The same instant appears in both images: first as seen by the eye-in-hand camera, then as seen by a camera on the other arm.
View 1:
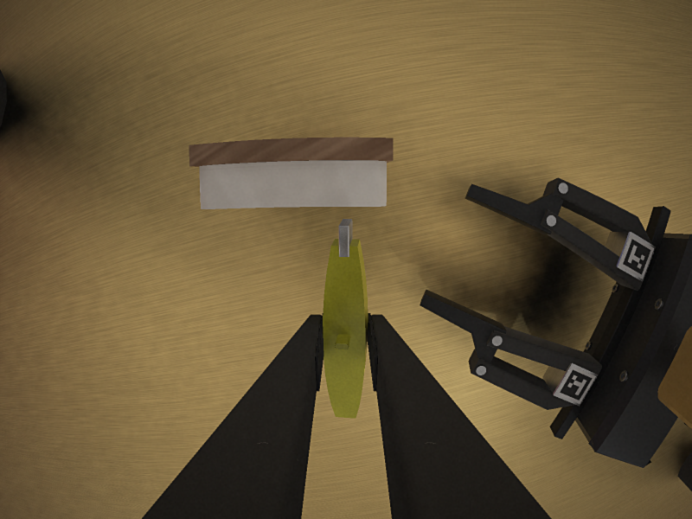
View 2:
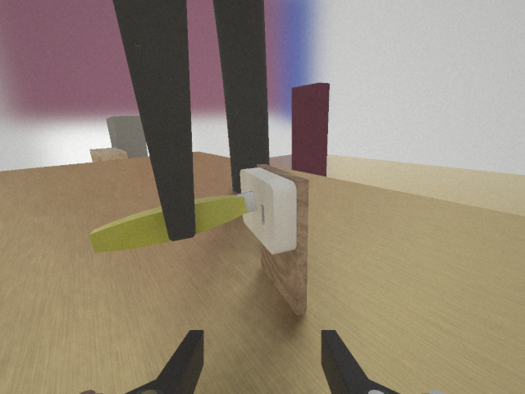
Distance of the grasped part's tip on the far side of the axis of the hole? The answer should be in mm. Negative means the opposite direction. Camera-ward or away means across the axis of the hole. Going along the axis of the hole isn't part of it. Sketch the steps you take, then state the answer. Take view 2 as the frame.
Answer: View 2: tip at (254, 200), hole at (262, 215)
View 1: tip at (345, 222), hole at (334, 201)
Let g be the gap along the axis, d the offset away from view 2's camera, and s the offset downward in view 2
s ≈ -8.3 mm
In view 2 it looks 2.7 mm out along the axis: 0.94 g + 0.34 d + 0.01 s = 2.7
In view 1 it looks 3.2 mm across the axis (right is positive): -0.93 d + 0.38 s = 3.2
Solving: g = 5.4 mm, d = -6.8 mm
Answer: -6.8
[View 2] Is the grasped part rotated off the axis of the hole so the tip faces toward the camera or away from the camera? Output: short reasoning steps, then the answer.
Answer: If it were straight, the grasped part would be seen about 72° from end-on
It's seen about 73° from end-on
Its rear end leans 73 - 72 = 1° away from the camera, so its tip points toward the camera
Answer: Toward
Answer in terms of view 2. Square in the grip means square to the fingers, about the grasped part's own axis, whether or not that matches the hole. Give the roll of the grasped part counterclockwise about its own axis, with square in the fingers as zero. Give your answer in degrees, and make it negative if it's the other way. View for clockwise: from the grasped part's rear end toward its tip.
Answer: +6
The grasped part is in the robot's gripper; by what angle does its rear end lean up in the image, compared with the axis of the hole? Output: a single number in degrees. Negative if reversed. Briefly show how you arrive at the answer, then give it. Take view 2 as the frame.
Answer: Tip at (254, 200)
50 mm back along its center line: (151, 226)
If it were straight, that would be at (149, 216)
The difference has a component of 10.0 px down in the image
At about 2.24 px/mm, that's 10.0 / 2.24 = 4.5 mm
Its rear end leans asin(4.5 / 50) = 5° that way, so its tip points up in the image
Answer: -5
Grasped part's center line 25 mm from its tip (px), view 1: (346, 298)
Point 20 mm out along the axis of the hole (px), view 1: (335, 262)
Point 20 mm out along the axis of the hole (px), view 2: (227, 221)
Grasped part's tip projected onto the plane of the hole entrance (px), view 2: (264, 199)
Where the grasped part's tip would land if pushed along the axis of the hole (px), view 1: (345, 204)
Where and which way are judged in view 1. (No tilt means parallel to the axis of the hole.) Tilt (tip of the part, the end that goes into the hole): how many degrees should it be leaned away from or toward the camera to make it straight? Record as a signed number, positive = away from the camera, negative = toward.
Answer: 5°
